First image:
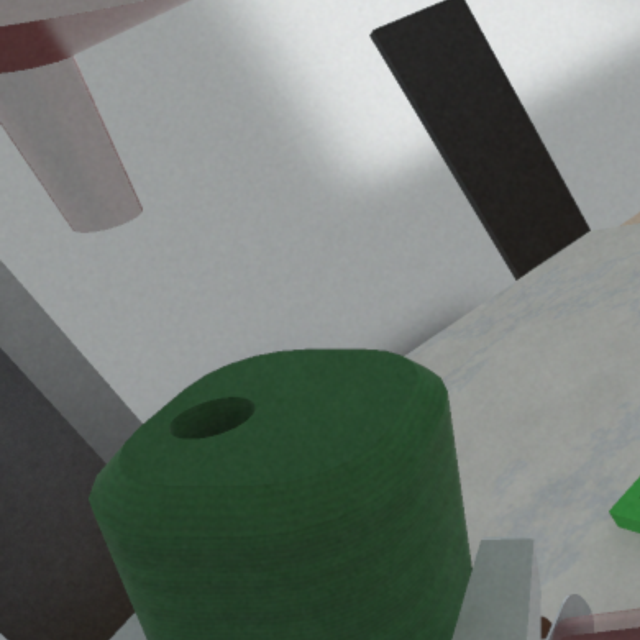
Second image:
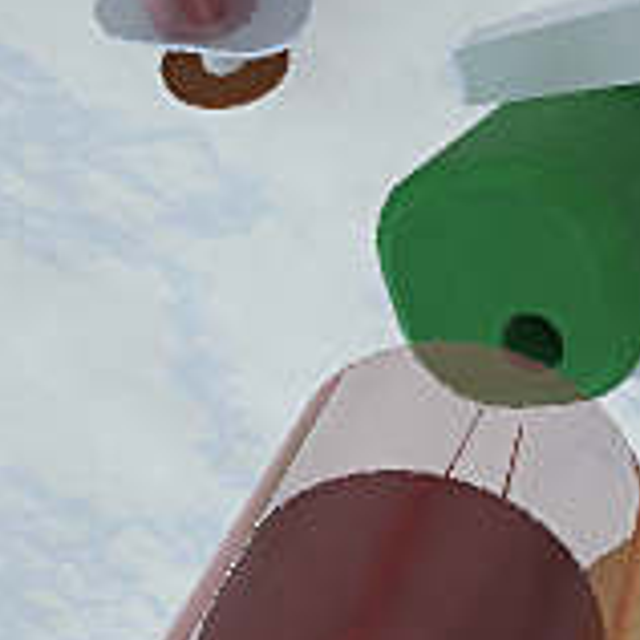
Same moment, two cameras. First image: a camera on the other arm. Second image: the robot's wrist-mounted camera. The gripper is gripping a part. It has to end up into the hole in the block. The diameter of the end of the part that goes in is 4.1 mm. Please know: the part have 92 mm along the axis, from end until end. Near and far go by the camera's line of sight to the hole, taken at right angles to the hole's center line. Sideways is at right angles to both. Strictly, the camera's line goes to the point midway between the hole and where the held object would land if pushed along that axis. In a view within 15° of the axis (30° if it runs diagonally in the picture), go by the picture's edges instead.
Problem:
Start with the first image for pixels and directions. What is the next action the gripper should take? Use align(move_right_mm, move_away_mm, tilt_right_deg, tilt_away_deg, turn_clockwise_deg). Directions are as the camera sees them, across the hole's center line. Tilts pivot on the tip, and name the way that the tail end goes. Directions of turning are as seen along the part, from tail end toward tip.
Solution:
align(1.9, 2.3, 9, 7, 0)
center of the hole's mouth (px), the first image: (213, 417)
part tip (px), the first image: (107, 218)
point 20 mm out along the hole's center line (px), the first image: (118, 107)
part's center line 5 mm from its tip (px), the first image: (57, 127)
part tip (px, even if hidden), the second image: (498, 425)
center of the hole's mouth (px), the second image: (532, 343)
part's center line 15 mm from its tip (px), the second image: (455, 539)
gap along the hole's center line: 0.015 m
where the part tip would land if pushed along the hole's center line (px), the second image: (569, 341)
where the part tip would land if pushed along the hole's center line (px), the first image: (183, 444)
